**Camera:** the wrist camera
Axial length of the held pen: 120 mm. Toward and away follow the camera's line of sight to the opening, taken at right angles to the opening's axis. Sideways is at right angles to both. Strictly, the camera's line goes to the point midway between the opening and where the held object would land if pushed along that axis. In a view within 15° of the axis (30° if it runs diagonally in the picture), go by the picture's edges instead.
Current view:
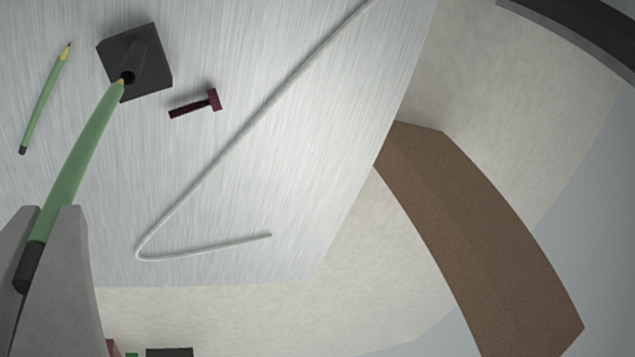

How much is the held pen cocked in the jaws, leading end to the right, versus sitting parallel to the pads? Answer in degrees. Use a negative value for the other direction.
0
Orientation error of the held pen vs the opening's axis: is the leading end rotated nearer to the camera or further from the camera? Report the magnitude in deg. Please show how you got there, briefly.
Leading end at (123, 78)
50 mm back along its center line: (95, 126)
If it were straight, that would be at (105, 124)
The difference has a component of 4.7 px further from the camera
At about 2.29 px/mm, that's 4.7 / 2.29 = 2.1 mm
Its rear end leans asin(2.1 / 50) = 2° that way, so its leading end points nearer to the camera
So: Nearer, 2 degrees
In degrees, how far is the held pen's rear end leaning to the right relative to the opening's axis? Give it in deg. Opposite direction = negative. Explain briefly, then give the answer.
Leading end at (123, 78)
50 mm back along its center line: (95, 126)
If it were straight, that would be at (105, 124)
The difference has a component of 9.1 px to the left
At about 2.6 px/mm, that's 9.1 / 2.6 = 3.5 mm
Its rear end leans asin(3.5 / 50) = 4° that way, so its leading end points to the right
So: -4
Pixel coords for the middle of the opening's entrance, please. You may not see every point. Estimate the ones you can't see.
(127, 77)
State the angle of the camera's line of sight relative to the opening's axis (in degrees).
21 degrees
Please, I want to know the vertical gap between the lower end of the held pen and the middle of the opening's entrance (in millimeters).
1.4 mm
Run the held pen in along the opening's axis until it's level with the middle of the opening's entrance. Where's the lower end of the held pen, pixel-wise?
(123, 77)
